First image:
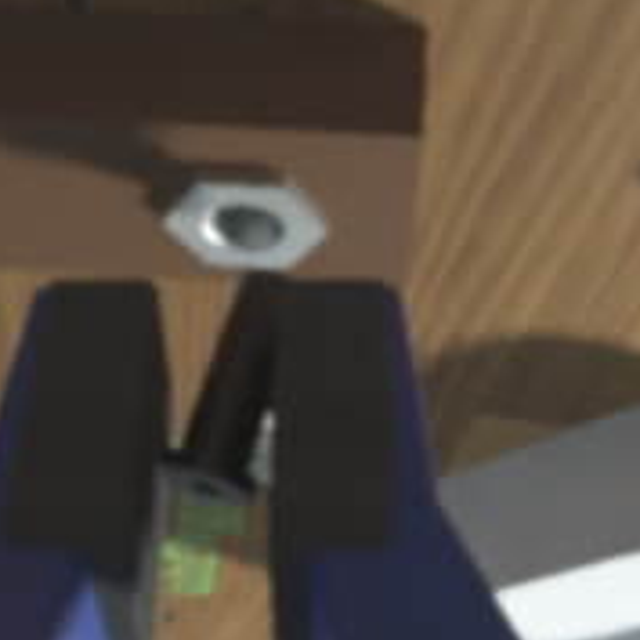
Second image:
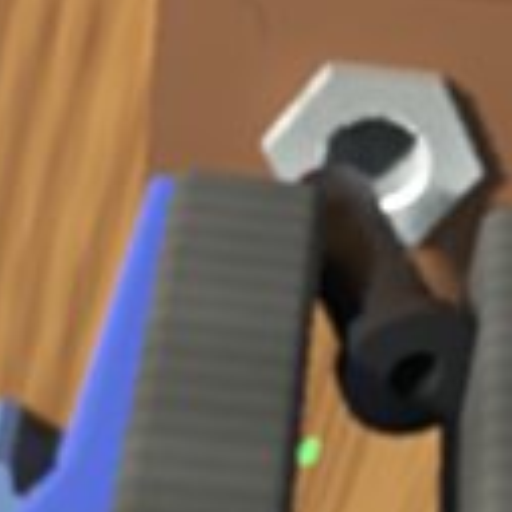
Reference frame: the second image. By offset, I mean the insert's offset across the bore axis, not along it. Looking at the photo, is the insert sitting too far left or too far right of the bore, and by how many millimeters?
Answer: Too far left, 4 mm

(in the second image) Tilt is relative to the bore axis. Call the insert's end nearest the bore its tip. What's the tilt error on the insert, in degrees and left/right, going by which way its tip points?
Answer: 14° left

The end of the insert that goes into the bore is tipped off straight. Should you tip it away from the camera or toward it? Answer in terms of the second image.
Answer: toward

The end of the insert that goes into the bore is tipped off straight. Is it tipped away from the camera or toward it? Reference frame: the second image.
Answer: away
